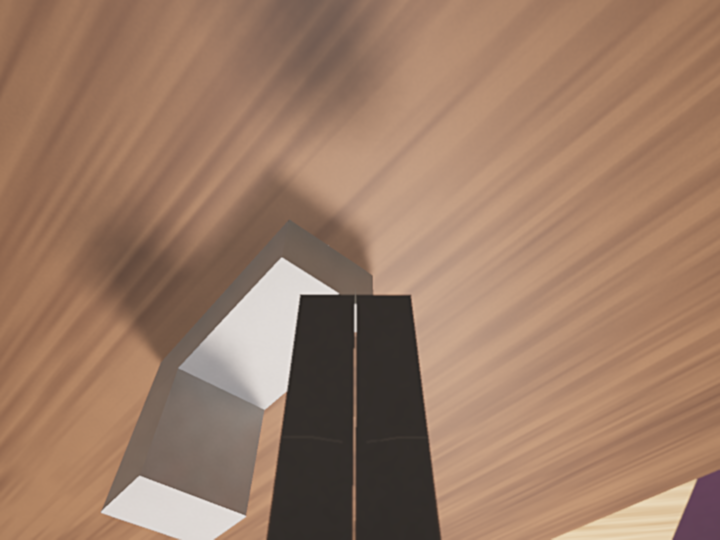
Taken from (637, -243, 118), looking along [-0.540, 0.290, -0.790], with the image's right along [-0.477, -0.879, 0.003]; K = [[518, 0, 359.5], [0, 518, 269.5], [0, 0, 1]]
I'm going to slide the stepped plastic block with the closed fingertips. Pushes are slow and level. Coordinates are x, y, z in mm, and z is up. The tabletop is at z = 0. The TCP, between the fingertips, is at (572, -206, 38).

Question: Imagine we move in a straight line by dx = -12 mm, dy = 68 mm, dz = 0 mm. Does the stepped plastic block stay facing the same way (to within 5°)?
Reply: No

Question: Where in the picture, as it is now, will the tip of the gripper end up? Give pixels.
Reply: (148, 440)

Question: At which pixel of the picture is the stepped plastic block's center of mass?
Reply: (231, 382)

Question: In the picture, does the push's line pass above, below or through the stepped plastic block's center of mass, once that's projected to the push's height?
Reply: Above it
